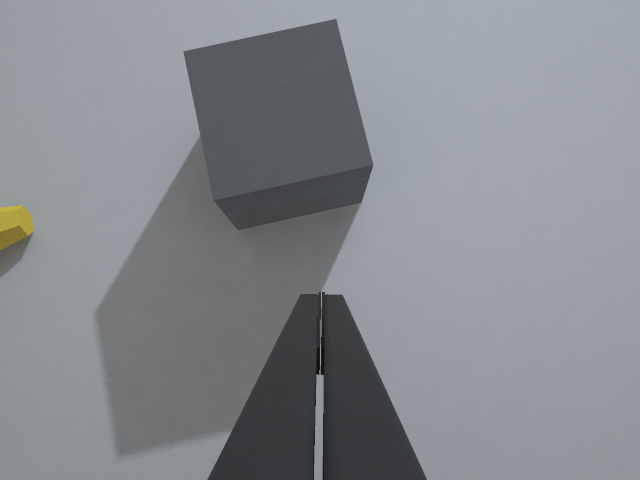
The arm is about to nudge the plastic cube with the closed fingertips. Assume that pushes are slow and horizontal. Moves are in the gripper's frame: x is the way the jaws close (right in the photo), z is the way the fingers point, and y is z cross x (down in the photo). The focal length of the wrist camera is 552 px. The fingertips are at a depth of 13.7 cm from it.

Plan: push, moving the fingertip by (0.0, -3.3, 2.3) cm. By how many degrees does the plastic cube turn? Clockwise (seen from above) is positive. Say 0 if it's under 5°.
-15
